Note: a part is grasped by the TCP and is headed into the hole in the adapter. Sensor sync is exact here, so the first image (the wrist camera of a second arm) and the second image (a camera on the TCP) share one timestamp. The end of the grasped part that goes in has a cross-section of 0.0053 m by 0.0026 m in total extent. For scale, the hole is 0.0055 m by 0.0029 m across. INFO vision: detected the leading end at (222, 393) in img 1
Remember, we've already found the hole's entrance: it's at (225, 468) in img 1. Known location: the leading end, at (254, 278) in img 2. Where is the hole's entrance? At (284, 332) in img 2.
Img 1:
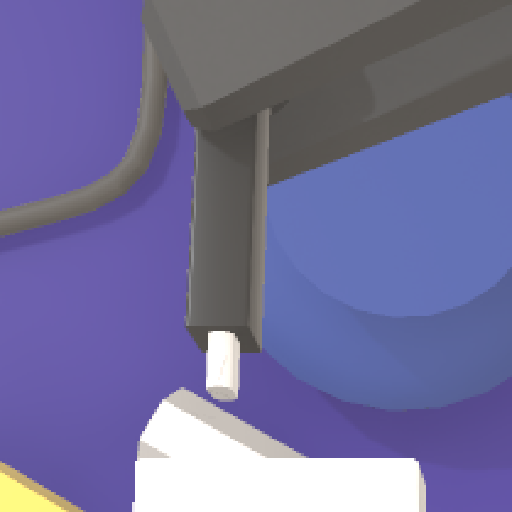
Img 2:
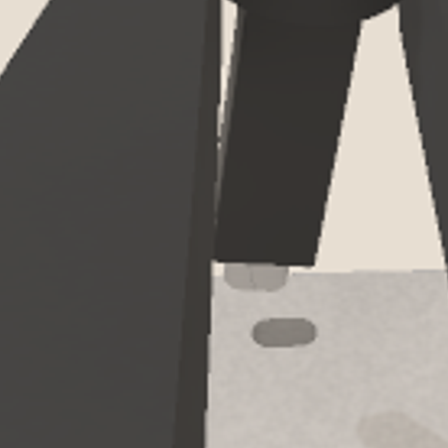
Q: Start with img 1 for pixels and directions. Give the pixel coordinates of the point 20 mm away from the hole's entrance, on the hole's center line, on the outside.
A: (229, 276)

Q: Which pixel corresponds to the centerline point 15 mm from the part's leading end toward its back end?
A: (228, 254)

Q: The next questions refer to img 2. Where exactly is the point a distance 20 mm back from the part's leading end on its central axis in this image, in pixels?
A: (282, 110)

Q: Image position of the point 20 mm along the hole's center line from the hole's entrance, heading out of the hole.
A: (280, 175)

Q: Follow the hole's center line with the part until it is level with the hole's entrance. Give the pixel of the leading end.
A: (257, 333)

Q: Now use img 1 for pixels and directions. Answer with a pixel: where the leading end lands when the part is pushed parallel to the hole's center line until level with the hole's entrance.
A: (220, 466)

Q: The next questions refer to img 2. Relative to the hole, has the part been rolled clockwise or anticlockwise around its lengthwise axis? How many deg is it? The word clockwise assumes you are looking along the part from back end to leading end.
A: 0.0°

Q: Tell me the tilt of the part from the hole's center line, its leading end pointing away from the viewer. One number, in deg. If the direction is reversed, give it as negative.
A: -0.2

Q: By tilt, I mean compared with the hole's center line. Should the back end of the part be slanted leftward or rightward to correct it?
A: It should be slanted leftward.

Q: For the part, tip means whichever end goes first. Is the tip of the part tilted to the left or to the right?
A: The tip is tilted to the left.

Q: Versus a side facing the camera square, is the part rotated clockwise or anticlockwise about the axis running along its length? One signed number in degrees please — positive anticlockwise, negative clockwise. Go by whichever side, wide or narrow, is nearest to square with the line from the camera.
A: 8.2

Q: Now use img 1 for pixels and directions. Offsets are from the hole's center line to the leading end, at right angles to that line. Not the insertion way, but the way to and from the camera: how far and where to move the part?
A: 2.2 mm farther from the camera
